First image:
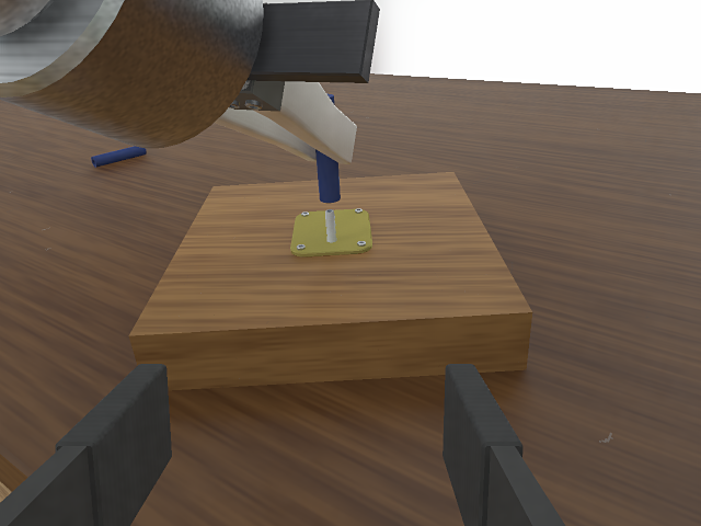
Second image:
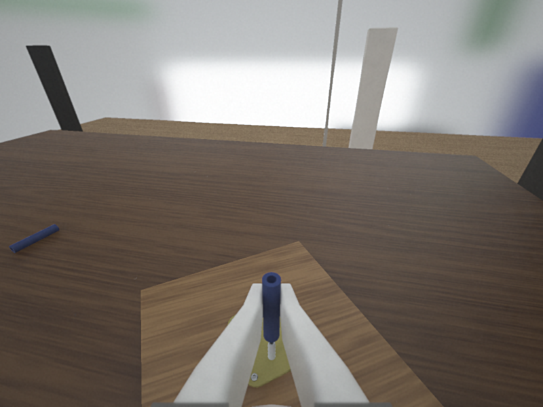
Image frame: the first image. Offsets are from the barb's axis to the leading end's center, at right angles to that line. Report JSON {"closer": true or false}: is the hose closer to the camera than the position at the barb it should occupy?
{"closer": false}
